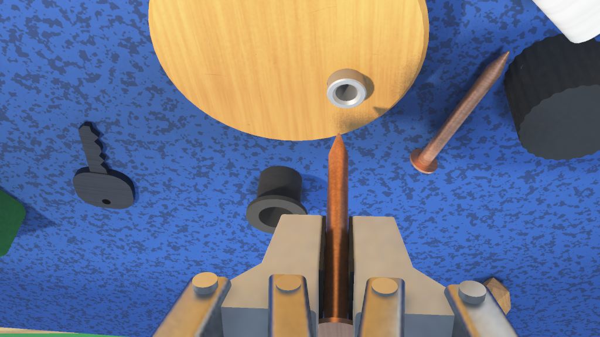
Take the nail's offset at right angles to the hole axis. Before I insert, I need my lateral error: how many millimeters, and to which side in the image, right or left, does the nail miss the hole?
2.0 mm, left
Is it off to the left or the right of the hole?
left
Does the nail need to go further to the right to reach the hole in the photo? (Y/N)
Y
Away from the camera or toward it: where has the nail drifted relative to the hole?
Away from it
